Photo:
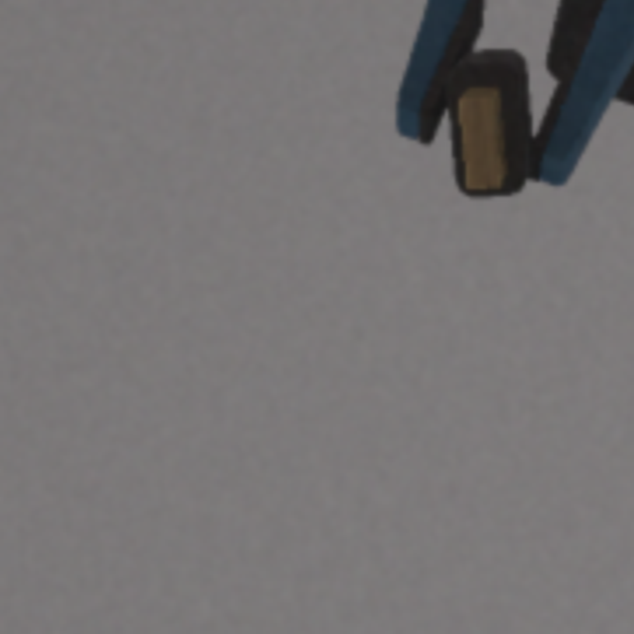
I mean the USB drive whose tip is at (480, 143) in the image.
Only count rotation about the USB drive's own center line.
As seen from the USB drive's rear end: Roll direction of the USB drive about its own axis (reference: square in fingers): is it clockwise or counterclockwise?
clockwise

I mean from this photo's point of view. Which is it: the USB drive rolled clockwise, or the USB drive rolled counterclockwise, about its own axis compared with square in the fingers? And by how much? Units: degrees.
counterclockwise, 21°
